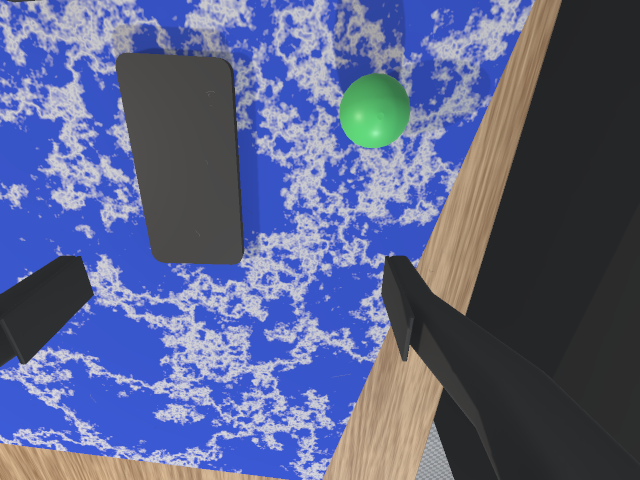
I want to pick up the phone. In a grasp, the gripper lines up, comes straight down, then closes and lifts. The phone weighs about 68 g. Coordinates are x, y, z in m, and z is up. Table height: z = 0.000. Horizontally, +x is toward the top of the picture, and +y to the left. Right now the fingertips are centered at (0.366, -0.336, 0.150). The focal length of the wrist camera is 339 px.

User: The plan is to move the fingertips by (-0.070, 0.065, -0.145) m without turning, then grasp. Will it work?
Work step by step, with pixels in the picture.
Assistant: Open fingertips: (141, 253) and (258, 253)
Their height above the table: 0.005 m
Way in: clear.
The fingers overlap it by 0.003 m from their tips.
Width at the pads: 0.068 m
Once gripped, the pads press on it head-on.
Weight: about 68 g
Center of mass: (188, 171), 0.065 m horizontally from the middle of where it's gripped
The pads can hold that.
Answer: Yes.

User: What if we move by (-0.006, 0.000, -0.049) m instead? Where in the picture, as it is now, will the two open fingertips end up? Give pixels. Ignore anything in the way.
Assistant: (157, 229) and (361, 229)

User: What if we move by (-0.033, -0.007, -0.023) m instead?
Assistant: (161, 314) and (382, 313)

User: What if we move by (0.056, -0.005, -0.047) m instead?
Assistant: (133, 73) and (385, 76)

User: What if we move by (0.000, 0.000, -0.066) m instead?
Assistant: (169, 202) and (357, 203)

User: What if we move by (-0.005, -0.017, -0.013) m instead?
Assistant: (166, 267) and (423, 267)
